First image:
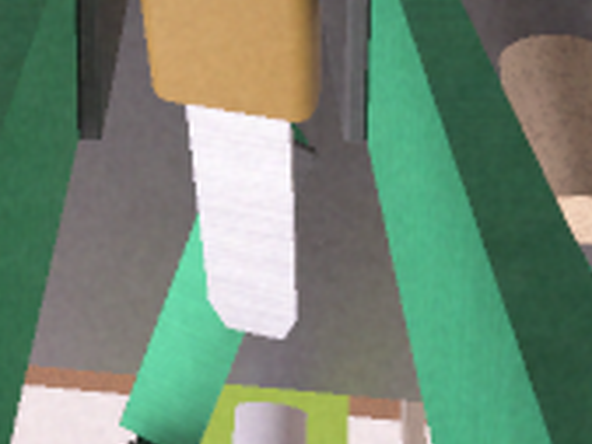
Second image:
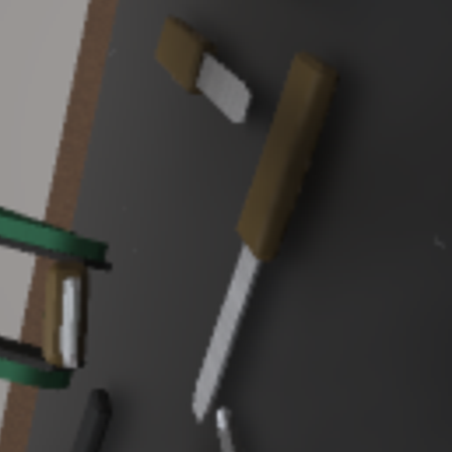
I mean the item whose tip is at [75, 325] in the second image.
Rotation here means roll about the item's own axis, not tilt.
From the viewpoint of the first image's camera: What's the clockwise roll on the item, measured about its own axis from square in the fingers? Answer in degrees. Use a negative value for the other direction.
12.7
